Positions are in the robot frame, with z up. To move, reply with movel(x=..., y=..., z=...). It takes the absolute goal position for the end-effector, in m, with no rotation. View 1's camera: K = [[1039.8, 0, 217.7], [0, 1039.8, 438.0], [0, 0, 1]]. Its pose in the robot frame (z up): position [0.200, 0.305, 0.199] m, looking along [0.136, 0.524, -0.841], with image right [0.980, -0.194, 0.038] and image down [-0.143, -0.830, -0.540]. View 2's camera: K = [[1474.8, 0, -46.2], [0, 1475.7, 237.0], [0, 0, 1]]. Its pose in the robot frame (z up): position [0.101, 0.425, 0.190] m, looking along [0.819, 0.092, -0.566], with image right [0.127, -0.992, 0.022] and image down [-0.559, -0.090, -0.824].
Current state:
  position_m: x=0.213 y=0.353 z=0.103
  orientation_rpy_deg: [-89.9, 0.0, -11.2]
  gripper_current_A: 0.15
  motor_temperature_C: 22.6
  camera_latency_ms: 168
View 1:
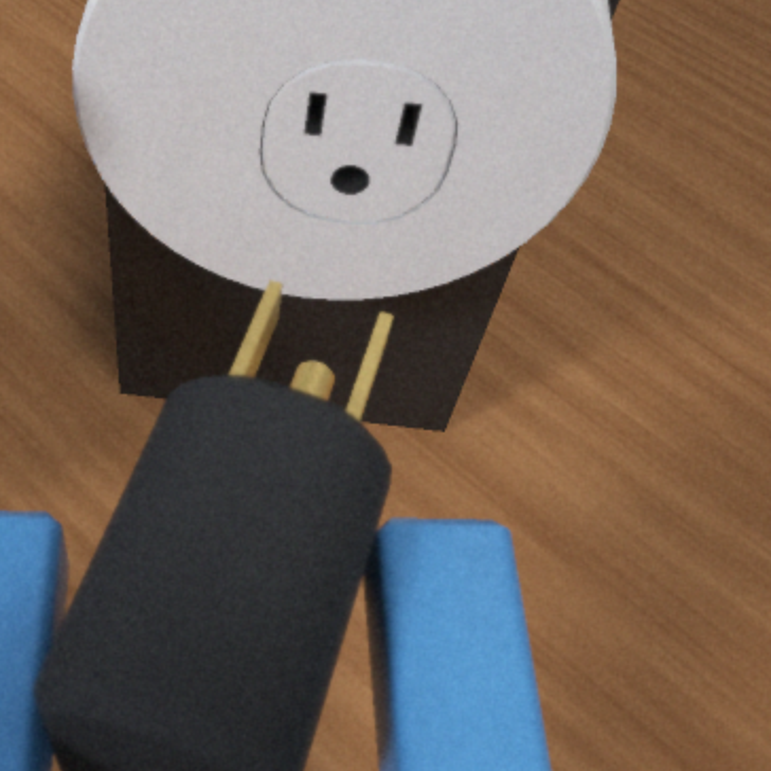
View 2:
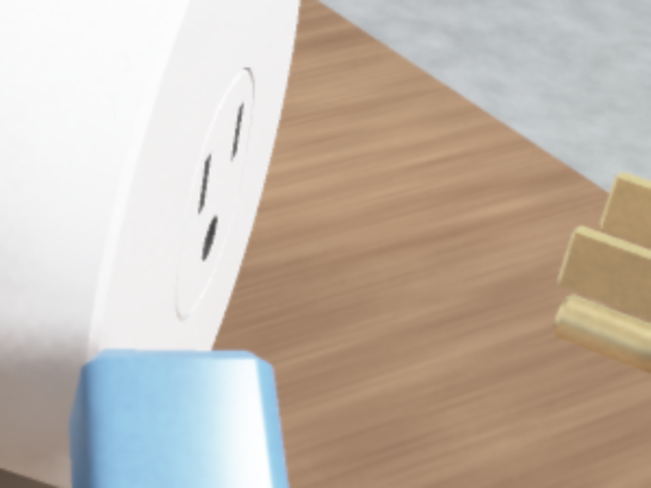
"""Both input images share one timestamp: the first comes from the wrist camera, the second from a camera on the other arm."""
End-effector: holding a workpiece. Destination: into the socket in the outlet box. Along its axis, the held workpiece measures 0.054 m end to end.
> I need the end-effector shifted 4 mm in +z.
movel(x=0.213, y=0.353, z=0.107)
